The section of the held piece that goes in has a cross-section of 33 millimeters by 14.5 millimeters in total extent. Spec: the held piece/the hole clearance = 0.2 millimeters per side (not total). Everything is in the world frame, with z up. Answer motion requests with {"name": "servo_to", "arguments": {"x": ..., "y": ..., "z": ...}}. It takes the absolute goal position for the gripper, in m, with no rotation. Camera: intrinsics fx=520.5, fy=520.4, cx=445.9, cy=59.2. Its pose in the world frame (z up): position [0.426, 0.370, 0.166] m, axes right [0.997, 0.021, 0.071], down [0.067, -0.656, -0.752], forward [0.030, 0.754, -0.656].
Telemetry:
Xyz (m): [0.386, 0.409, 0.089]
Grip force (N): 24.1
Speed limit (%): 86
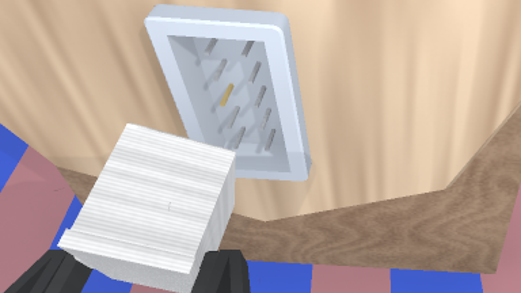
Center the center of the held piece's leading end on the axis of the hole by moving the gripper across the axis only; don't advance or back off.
{"name": "servo_to", "arguments": {"x": 0.391, "y": 0.409, "z": 0.092}}
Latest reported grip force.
24.1 N
